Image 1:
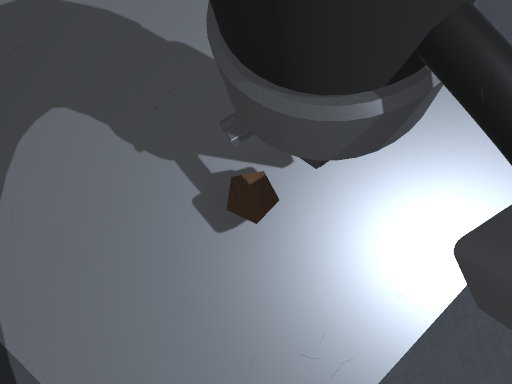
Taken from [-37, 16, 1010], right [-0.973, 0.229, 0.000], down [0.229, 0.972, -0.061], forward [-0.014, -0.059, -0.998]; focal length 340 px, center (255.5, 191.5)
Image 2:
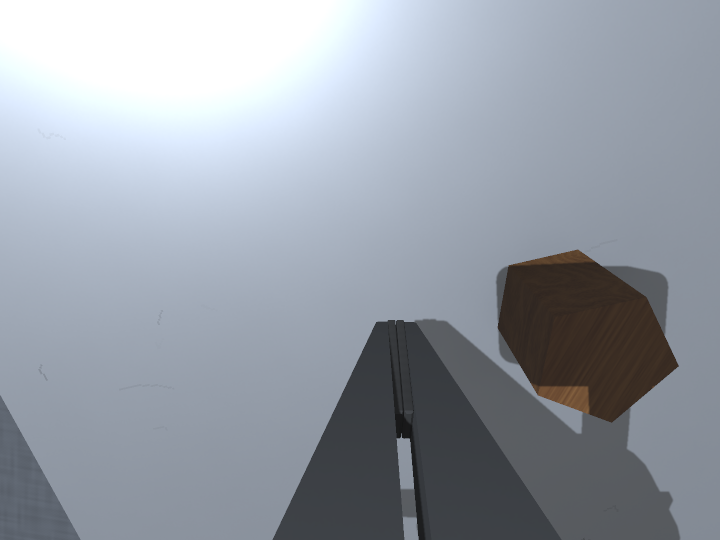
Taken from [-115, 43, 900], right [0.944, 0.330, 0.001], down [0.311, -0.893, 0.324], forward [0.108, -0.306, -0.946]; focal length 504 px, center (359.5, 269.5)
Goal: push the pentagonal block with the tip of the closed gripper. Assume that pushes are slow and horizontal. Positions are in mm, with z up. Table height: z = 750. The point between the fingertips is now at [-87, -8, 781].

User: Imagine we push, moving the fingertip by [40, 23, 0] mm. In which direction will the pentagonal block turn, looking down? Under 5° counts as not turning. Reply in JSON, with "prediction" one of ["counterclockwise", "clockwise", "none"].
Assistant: {"prediction": "clockwise"}

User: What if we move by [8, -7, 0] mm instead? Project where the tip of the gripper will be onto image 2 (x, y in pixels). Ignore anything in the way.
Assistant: [411, 364]

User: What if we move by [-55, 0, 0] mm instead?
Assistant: [187, 266]

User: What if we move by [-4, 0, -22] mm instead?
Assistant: [377, 297]

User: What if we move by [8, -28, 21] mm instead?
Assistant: [388, 482]

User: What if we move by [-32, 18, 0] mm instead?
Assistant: [298, 229]
